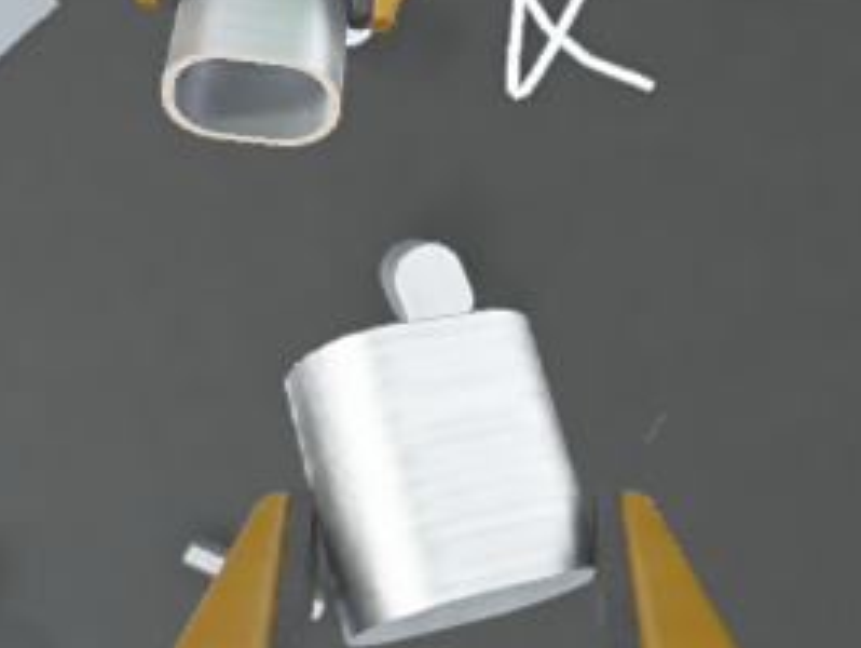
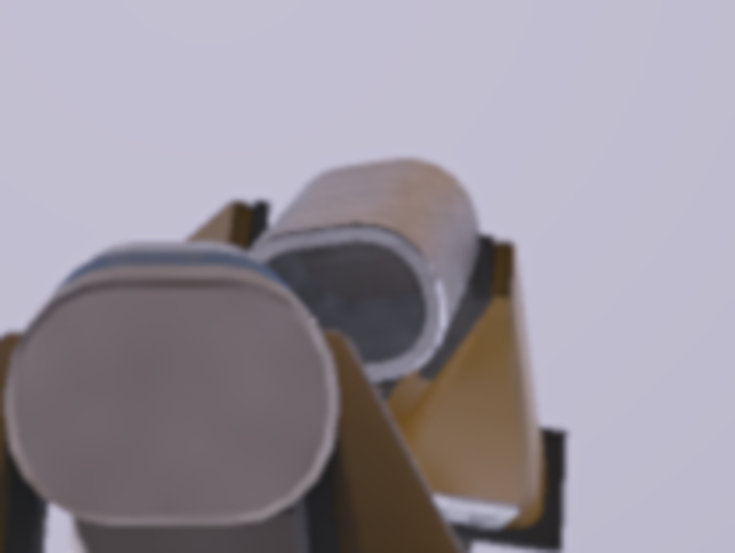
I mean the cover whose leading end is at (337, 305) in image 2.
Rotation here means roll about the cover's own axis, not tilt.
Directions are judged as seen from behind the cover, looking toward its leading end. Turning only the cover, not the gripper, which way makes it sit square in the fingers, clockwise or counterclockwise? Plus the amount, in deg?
Counterclockwise, 23°
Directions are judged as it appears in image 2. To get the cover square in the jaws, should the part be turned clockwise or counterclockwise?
Clockwise
